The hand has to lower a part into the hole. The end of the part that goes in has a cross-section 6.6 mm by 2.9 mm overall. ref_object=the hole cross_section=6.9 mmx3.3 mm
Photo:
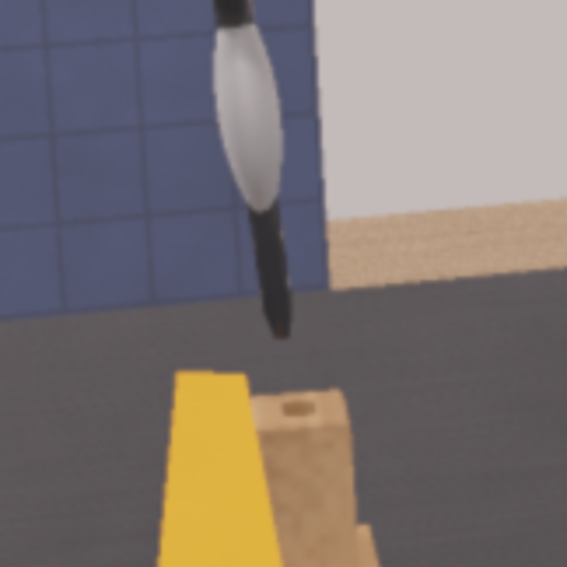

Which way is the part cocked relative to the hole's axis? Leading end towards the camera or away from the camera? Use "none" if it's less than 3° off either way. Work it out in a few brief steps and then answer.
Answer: If it were straight, the part would be seen about 78° from end-on
It's seen about 70° from end-on
Its upper end leans 78 - 70 = 8° towards the camera, so its leading end points away from the camera
Answer: away
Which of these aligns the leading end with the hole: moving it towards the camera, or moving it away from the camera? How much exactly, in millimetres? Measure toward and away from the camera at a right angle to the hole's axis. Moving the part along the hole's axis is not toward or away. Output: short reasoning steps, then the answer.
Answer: Leading end at [282, 333], hole at [299, 407]
Gap along the axis ≈ 7.7 mm
Pushed straight in, it lands at [286, 411]
Its miss has a component of 2.8 px towards the camera
Scale that way ≈ 2.44 px/mm
Offset = 2.8 / 2.44 = 1.1 mm
Answer: 1.1 mm away
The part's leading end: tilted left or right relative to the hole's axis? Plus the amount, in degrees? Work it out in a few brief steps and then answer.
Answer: Leading end at [282, 333]
30 mm back along its center line: [237, 37]
If it were straight, that would be at [263, 28]
The difference has a component of 26.4 px left
At about 10.48 px/mm, that's 26.4 / 10.48 = 2.5 mm
Its upper end leans asin(2.5 / 30) = 5° that way, so its leading end points right
Answer: 5° right
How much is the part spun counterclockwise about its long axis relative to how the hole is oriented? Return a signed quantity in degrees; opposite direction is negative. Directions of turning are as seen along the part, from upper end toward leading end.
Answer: -2
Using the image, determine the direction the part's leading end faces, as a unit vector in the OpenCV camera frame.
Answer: [0.13, 0.96, 0.23]
